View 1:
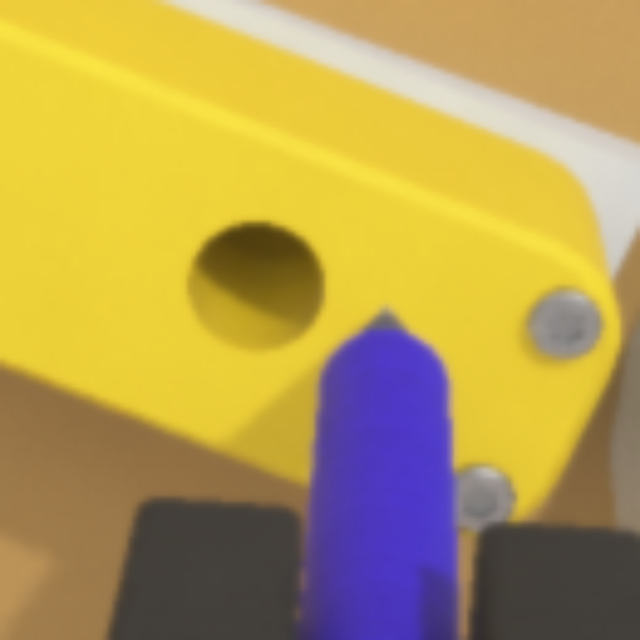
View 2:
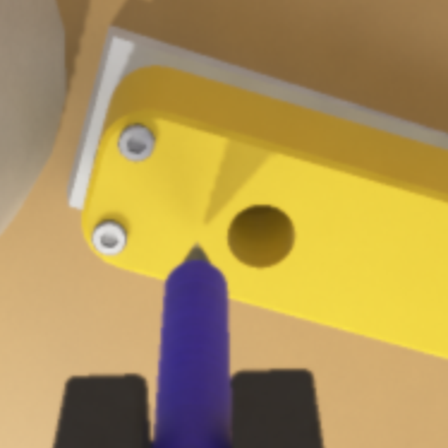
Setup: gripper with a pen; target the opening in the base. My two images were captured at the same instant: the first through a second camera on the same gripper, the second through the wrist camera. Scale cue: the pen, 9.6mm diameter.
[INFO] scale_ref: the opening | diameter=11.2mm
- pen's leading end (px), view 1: (385,311)
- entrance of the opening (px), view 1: (256,287)
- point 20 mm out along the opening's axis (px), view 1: (242,378)
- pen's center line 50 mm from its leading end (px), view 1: (380,592)
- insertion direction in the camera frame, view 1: [0.12, -0.37, 0.92]
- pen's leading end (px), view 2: (197,244)
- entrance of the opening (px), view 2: (261,236)
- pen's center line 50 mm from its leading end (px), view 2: (193,403)
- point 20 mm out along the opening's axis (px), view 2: (265,289)
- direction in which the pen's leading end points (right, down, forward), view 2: [0.03, -0.50, 0.86]
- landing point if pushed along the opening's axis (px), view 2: (197,237)
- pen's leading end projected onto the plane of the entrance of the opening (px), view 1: (385,298)
